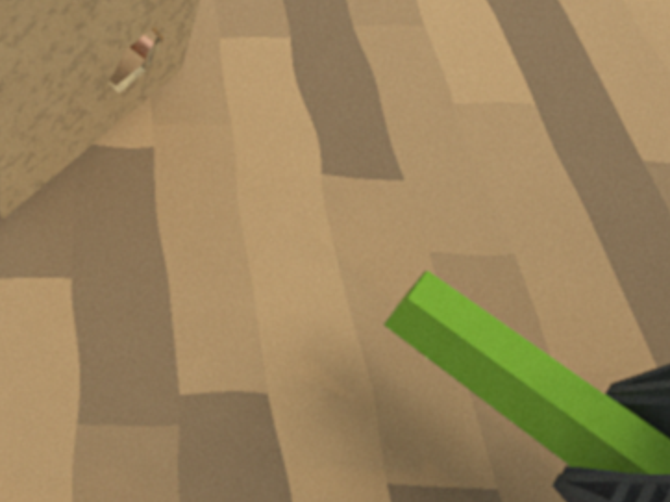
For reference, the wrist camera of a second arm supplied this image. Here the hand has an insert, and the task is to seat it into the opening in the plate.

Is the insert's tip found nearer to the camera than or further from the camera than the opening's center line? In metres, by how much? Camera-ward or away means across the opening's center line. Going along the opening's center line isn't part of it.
further, 0.0047 m

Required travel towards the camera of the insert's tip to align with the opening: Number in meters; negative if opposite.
0.0047

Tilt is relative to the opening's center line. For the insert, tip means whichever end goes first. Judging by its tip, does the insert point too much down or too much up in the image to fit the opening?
down

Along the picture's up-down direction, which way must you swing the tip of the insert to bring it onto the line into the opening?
Upward

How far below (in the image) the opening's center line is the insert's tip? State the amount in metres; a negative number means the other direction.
0.0045

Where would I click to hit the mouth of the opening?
(136, 60)

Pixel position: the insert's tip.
(404, 298)

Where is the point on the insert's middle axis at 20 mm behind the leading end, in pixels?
(506, 372)

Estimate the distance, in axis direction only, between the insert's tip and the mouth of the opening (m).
0.0725 m

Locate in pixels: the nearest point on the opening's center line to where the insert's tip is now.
(421, 281)

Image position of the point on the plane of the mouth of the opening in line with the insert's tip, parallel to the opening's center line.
(130, 79)

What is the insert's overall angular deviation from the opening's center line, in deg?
3°
